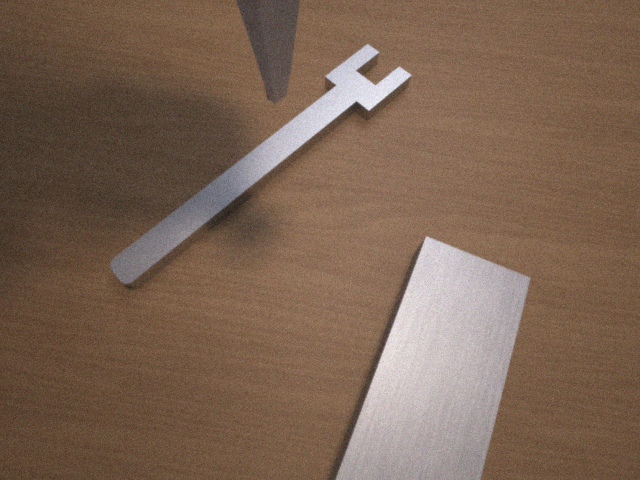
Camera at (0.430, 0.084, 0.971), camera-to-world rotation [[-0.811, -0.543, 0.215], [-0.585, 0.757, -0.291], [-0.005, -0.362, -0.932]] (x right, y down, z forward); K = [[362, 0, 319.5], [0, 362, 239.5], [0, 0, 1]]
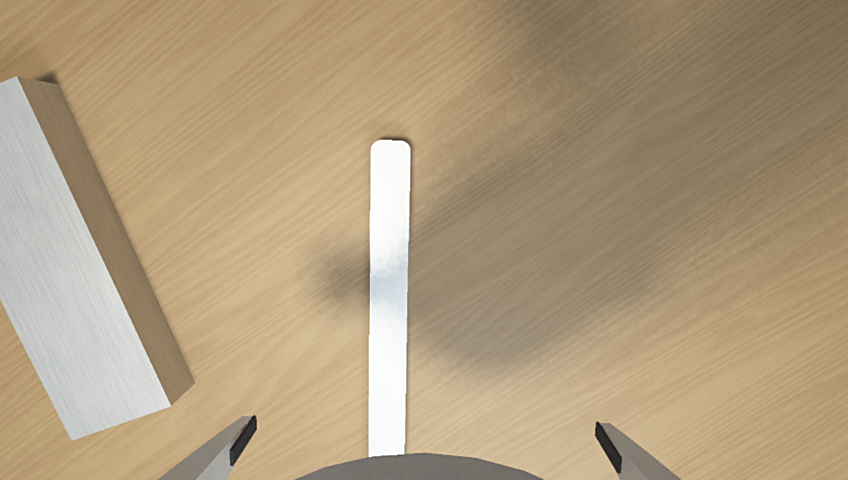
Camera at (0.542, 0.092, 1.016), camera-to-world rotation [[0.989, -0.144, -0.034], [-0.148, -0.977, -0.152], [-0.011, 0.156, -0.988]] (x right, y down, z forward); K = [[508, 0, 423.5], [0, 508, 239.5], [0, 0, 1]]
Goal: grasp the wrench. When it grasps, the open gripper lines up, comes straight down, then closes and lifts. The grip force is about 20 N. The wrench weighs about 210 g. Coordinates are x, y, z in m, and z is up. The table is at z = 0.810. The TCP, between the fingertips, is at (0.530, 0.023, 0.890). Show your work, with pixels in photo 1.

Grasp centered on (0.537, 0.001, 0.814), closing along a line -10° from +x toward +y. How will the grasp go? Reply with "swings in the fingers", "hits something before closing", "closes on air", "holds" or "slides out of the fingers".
Open fingertips: (198, 73) and (308, 171)
Their height above the table: 0.004 m
Way in: clear.
The fingers overlap it by 0.004 m from their tips.
Width at the pads: 0.014 m
Once gripped, the pads press on it head-on.
Weight: about 210 g
Center of mass: (282, 149), 0.000 m horizontally from the middle of where it's gripped
The pads can hold that.
Answer: holds
